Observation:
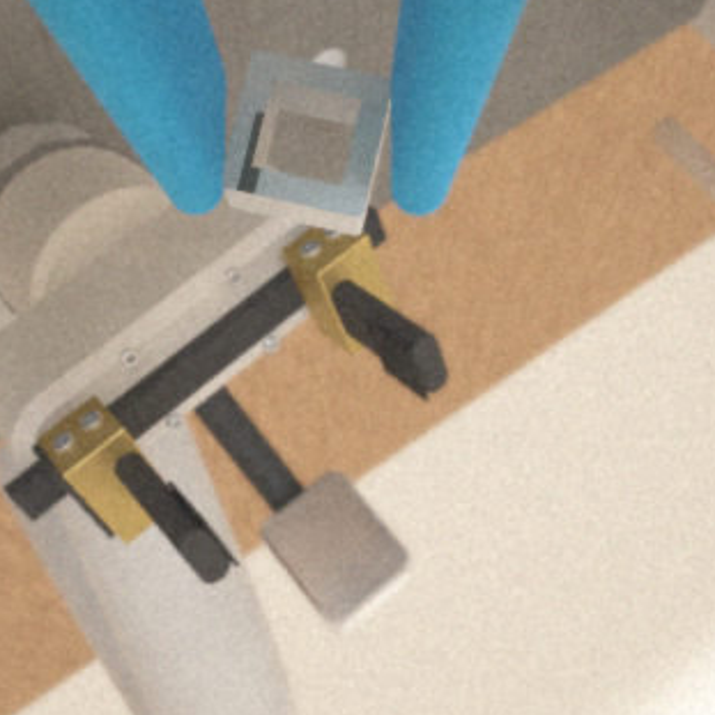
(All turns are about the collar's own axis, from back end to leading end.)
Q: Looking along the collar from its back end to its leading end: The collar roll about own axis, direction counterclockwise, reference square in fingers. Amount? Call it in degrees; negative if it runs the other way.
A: -13
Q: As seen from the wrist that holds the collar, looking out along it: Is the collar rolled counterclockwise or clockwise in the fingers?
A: Clockwise
